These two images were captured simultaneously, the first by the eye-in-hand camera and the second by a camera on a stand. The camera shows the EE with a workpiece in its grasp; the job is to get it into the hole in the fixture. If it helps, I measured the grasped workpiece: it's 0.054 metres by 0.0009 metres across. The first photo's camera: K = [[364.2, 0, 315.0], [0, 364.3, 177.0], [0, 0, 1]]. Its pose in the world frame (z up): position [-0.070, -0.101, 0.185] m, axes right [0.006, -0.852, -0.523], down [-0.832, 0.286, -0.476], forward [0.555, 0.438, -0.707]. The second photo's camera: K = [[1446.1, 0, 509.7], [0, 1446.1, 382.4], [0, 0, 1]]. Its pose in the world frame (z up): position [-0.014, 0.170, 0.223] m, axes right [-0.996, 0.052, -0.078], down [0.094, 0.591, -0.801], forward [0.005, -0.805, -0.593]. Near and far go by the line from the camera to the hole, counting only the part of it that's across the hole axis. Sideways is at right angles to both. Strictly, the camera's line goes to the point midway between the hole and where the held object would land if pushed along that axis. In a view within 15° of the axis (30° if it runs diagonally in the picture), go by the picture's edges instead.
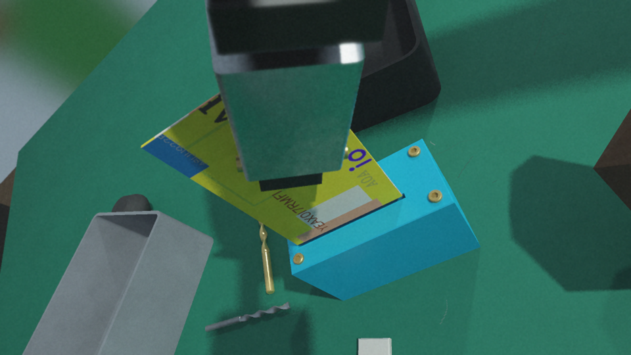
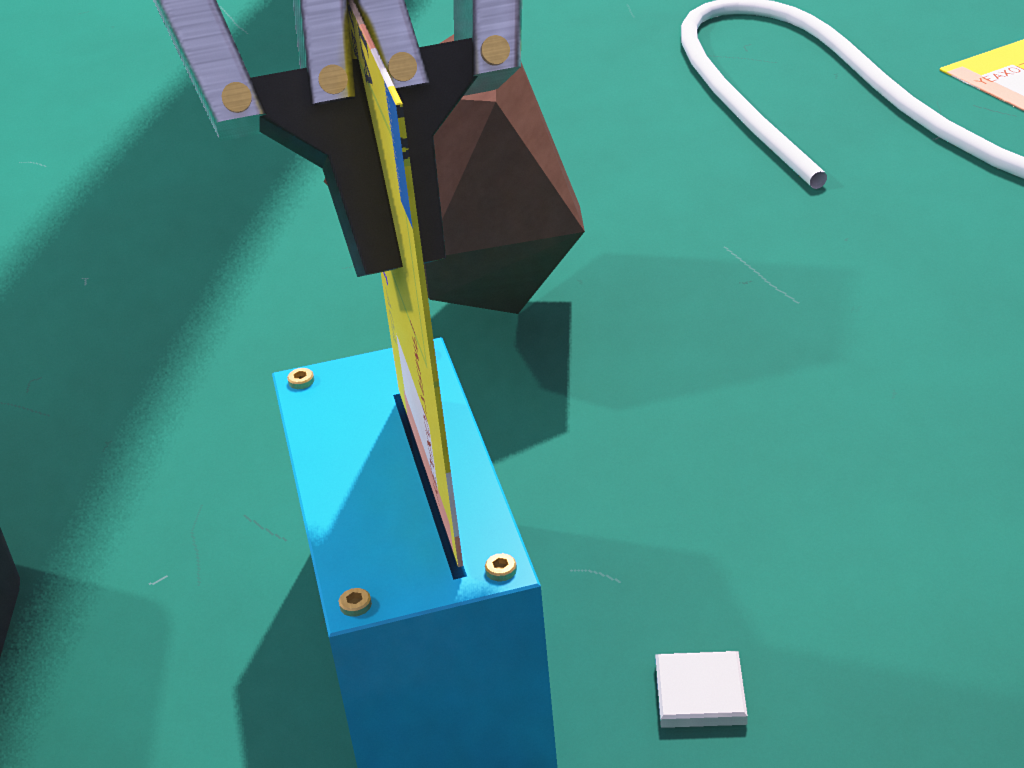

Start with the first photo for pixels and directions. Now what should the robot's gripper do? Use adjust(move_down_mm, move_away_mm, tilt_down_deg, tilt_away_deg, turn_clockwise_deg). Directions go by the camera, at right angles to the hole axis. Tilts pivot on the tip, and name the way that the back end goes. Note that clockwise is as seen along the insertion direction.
adjust(-0.2, 0.4, 0, 0, 0)

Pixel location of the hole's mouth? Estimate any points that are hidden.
(348, 221)

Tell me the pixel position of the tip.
(347, 221)

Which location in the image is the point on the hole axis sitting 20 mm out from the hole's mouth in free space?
(326, 202)

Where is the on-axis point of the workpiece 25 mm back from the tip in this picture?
(318, 196)

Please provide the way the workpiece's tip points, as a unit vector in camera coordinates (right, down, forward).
[0.52, 0.48, 0.71]

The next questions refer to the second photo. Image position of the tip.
(428, 471)

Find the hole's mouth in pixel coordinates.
(427, 478)

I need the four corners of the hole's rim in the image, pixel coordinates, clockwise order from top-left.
(392, 394), (404, 392), (467, 576), (453, 579)

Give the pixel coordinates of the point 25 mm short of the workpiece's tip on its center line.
(412, 361)

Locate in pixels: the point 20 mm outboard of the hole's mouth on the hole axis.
(414, 392)

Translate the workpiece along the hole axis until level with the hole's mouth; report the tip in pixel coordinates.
(429, 477)

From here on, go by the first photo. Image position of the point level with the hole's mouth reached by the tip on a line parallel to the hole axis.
(348, 222)
